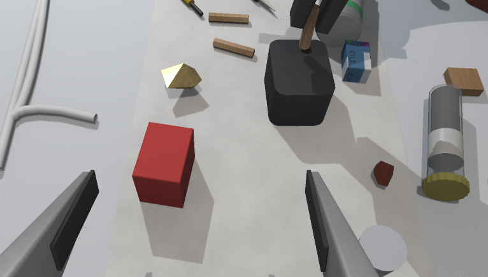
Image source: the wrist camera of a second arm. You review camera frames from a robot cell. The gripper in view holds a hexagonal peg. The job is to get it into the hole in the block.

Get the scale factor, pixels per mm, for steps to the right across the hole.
1.3
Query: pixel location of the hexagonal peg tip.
[303, 46]
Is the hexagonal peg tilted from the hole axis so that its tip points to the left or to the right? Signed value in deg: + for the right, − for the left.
0
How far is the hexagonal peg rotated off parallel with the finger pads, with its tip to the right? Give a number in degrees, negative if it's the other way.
10
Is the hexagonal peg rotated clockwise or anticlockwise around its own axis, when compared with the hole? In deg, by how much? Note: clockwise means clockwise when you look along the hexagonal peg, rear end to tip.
Unclear from this view: somewhere between 17 degrees clockwise and 13 degrees anticlockwise. A closer look or another angle would help.
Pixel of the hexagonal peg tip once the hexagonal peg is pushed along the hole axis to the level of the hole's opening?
[302, 53]
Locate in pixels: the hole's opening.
[306, 49]
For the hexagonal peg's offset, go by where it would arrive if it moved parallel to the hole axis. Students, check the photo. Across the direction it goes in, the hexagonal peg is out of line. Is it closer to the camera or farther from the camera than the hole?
Closer
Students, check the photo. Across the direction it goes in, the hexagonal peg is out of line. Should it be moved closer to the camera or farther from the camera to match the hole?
Farther
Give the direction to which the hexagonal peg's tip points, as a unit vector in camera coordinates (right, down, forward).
[-0.05, 0.53, 0.85]
